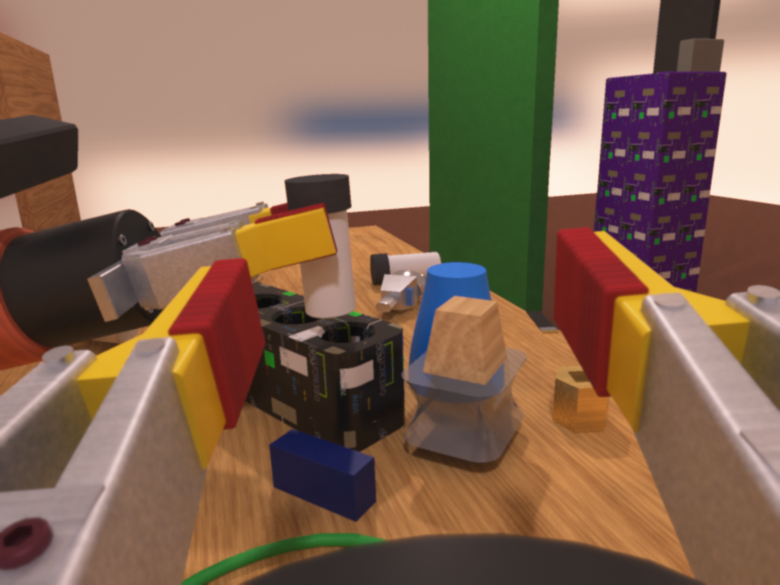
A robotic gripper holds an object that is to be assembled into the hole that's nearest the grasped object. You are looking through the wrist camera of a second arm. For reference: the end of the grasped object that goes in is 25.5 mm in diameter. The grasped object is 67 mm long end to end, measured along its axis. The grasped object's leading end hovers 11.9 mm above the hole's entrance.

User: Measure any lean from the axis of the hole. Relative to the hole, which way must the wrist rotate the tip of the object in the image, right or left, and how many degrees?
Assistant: Left, 2 degrees

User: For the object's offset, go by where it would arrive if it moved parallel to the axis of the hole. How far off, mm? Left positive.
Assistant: 7.4 mm

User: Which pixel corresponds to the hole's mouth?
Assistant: (346, 331)

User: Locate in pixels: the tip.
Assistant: (330, 310)

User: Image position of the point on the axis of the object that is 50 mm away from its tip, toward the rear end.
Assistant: (320, 213)

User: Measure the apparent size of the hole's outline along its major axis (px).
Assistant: 51 px

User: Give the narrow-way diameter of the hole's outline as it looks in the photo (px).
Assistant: 18 px

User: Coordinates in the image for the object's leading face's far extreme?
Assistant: (330, 303)

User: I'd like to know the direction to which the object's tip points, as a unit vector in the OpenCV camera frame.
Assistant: [0.06, 0.95, 0.32]

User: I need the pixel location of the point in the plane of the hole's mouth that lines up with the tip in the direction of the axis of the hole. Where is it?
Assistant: (332, 332)
